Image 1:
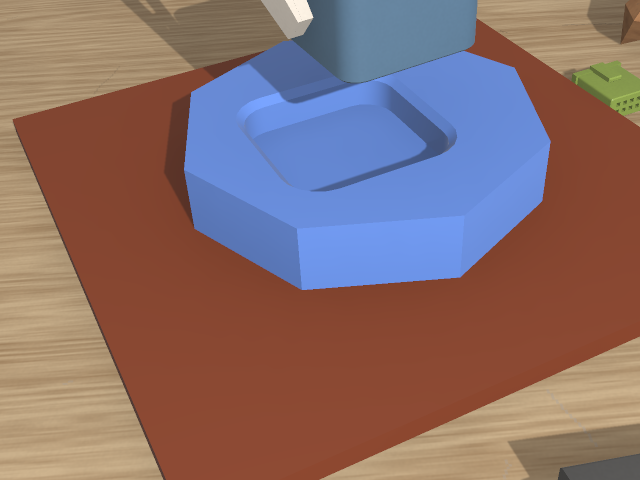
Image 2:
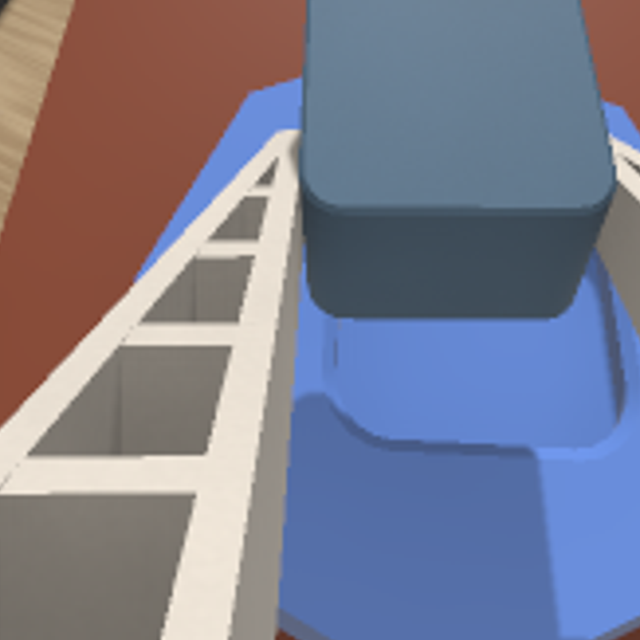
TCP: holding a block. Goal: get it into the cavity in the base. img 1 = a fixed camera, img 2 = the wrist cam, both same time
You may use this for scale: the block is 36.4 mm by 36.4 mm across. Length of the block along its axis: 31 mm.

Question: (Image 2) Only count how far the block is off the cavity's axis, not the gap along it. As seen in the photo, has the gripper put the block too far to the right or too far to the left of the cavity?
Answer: It has put it too far to the left.
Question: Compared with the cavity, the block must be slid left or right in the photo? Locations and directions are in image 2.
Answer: Right
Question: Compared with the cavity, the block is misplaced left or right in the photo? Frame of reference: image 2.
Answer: Left
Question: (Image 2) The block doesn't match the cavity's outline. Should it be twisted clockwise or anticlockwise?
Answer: clockwise
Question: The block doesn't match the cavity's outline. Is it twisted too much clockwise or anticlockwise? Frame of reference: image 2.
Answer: anticlockwise
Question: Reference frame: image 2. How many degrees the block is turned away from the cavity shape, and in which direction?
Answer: 2° counterclockwise
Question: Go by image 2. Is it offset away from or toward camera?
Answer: Away
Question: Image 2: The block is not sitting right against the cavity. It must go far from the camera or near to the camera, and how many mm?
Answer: Near to the camera, by 2 mm.
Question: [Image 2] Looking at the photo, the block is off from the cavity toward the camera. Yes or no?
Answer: No
